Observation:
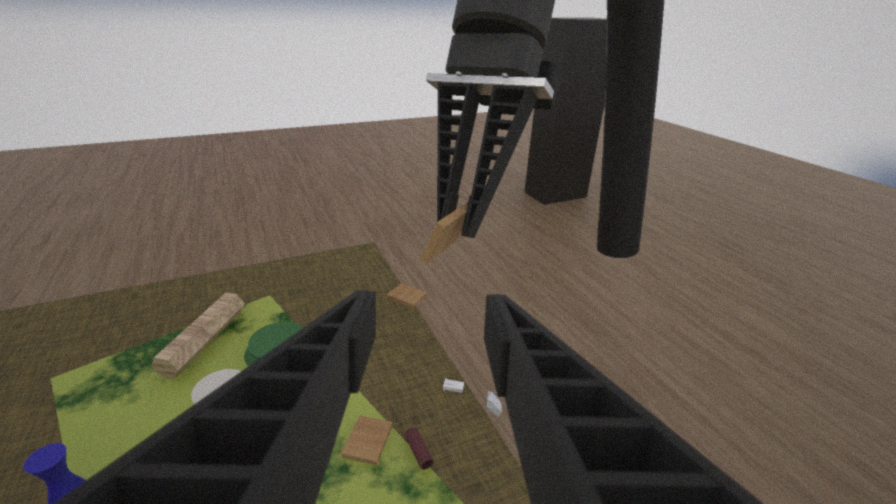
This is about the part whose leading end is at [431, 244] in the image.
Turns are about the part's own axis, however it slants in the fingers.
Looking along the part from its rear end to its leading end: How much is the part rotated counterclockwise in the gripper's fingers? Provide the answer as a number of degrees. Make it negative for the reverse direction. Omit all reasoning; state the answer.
26
